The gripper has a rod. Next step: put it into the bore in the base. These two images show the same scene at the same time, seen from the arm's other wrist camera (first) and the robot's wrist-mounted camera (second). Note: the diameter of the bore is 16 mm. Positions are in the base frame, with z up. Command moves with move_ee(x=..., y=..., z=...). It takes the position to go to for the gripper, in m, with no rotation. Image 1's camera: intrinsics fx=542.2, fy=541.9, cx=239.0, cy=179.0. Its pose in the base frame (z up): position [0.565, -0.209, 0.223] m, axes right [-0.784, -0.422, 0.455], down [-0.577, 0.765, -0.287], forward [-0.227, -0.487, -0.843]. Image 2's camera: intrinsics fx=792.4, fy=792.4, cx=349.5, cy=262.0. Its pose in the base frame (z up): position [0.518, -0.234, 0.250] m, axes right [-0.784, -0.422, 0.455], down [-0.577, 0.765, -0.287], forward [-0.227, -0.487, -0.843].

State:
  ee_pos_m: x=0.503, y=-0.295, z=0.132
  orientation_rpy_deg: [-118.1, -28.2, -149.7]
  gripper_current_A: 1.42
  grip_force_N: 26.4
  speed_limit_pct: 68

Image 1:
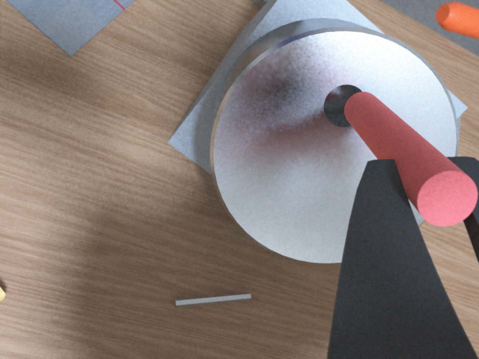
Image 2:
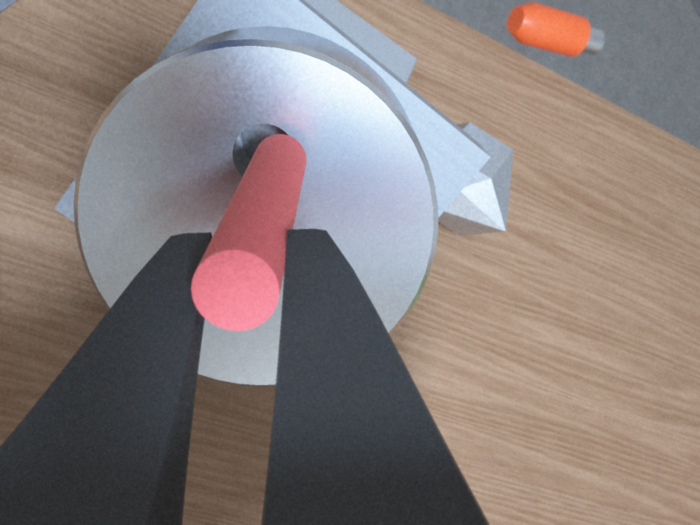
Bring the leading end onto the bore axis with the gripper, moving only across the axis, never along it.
move_ee(x=0.506, y=-0.293, z=0.130)
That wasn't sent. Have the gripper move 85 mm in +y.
move_ee(x=0.503, y=-0.210, z=0.132)
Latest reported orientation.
[-118.1, -28.2, -149.7]
